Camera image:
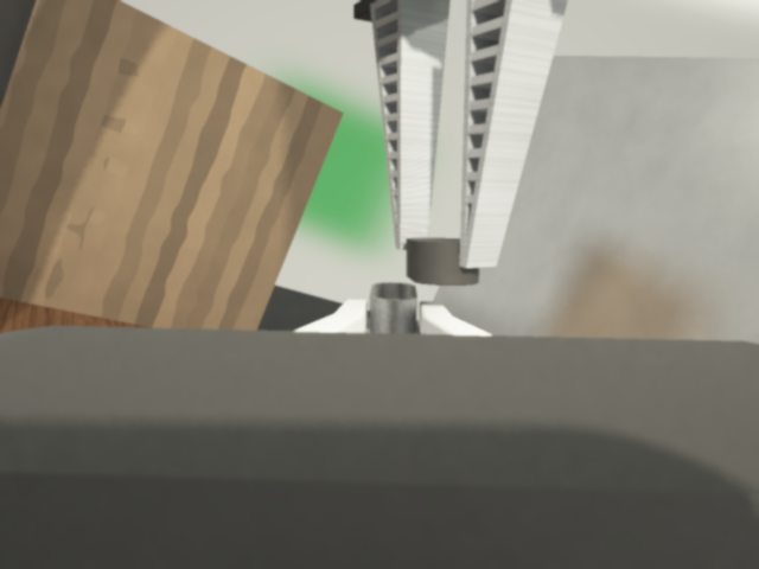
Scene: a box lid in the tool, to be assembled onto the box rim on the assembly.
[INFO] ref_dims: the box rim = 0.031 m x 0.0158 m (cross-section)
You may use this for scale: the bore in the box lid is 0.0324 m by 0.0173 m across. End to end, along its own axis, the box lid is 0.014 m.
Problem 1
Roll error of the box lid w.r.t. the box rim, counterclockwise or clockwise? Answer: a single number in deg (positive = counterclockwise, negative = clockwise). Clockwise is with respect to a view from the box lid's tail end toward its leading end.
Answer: 7

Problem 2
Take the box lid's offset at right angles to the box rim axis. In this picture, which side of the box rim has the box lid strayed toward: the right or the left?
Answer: It has strayed toward the right.

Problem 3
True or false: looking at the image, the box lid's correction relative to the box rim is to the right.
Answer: False

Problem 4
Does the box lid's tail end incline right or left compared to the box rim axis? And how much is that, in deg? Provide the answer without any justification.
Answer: 1° left

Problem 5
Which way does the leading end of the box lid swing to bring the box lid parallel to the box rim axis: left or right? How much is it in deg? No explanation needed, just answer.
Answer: 1° left

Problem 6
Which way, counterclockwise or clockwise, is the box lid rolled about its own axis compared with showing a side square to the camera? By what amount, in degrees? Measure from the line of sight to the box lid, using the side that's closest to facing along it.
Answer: 11° counterclockwise

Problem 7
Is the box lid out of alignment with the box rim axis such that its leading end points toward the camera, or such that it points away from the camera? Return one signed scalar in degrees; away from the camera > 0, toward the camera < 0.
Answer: -4

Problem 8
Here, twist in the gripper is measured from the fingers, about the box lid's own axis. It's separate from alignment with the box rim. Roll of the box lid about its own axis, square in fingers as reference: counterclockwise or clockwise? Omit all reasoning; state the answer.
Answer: Clockwise
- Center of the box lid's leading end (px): (440, 279)
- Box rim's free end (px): (393, 290)
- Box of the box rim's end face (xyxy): [369, 282, 417, 300]
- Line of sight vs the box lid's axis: 84°
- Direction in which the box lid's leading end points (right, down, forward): [-0.01, 0.99, 0.12]
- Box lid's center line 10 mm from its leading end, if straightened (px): (441, 250)
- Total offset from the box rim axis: 16.2 mm
